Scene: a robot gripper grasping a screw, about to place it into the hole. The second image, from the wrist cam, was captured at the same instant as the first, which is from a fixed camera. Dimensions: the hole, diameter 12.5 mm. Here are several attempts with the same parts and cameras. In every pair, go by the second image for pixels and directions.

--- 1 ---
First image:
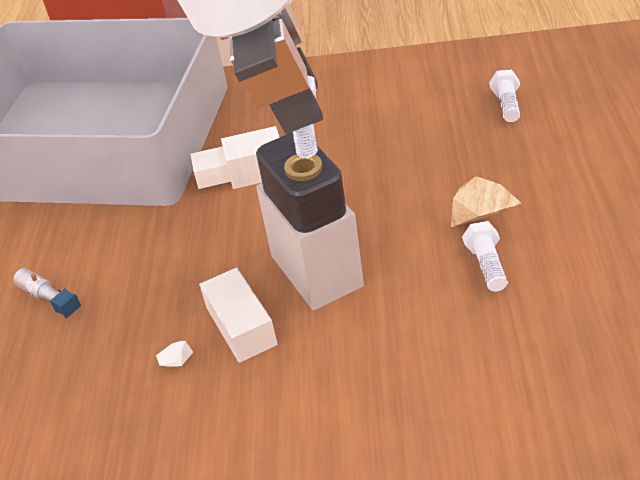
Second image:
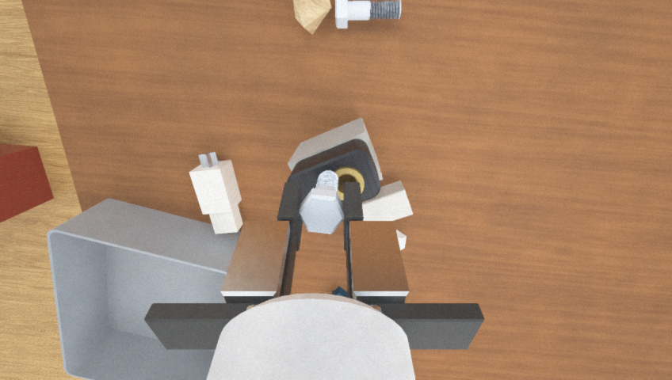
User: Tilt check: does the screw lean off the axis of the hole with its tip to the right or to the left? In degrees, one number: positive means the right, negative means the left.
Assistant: 0.1
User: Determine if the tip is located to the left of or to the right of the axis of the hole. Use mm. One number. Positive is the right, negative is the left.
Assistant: -11
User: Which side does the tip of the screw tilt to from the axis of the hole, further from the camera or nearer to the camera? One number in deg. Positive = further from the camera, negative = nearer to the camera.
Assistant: -0.1
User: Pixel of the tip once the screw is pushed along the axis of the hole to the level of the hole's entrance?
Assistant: [328, 179]

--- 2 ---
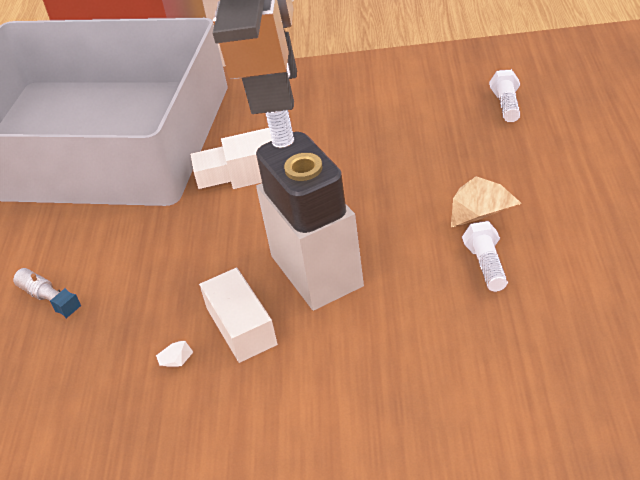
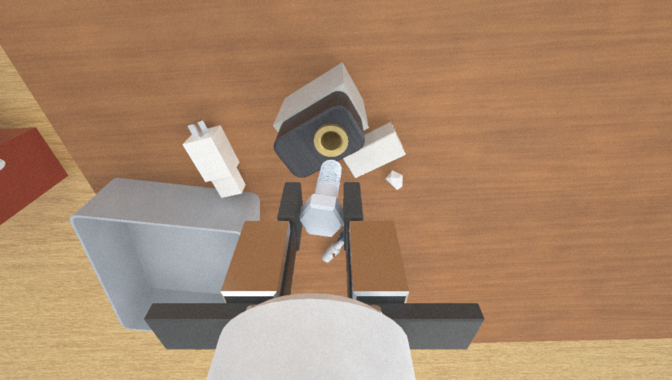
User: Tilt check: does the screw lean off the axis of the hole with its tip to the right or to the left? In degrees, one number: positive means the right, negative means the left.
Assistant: 5.1
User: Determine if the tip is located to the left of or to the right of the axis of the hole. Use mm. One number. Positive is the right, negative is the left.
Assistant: 1
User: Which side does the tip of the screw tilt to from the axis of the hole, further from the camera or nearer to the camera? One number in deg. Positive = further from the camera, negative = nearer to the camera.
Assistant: -2.6
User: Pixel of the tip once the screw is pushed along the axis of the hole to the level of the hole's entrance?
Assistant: [331, 154]

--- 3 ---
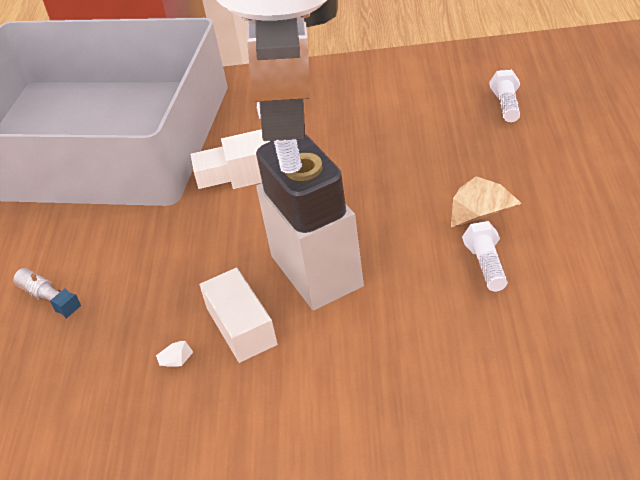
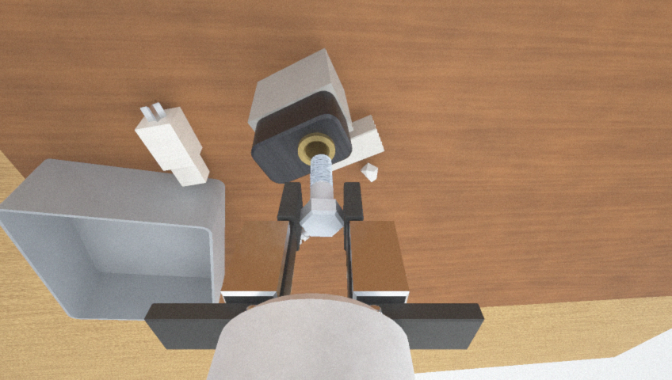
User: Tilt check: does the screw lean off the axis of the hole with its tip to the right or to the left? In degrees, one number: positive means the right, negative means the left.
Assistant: 2.2
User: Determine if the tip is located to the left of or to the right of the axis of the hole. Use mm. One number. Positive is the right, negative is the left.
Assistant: 2
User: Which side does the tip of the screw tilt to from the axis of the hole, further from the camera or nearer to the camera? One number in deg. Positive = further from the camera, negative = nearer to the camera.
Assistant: -2.3
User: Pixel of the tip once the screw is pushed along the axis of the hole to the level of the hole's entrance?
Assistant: [321, 160]
